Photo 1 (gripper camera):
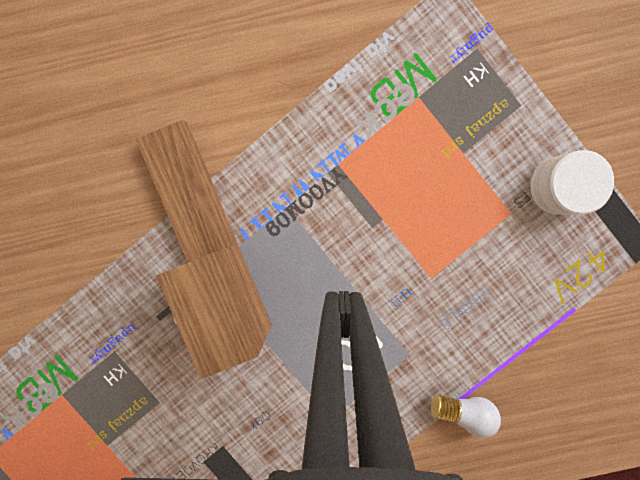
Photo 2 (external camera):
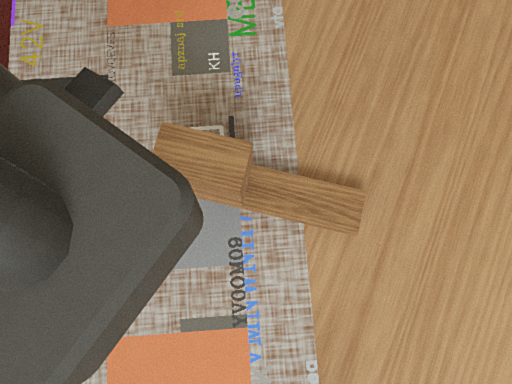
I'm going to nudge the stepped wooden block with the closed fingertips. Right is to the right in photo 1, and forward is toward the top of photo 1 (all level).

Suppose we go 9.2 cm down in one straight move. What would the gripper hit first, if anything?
Nothing
